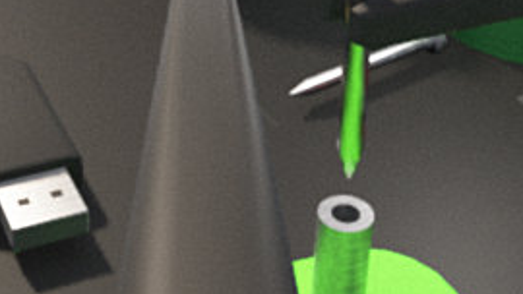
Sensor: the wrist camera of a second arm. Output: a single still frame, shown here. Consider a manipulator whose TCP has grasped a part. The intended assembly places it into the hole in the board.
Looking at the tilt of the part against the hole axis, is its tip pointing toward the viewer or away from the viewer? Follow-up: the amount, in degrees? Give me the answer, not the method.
6 deg away
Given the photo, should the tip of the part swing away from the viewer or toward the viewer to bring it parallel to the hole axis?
toward
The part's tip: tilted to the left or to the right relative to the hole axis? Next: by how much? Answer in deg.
1 deg right
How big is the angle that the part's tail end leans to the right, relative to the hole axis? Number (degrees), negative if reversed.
-1
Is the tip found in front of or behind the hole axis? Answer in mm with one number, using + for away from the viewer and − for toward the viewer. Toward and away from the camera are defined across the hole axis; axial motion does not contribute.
0.4
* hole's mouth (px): (345,213)
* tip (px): (348,177)
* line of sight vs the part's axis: 47 deg
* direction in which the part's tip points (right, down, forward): [0.02, 0.85, 0.52]
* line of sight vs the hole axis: 51 deg
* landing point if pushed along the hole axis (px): (345,211)
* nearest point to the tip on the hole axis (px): (349,179)
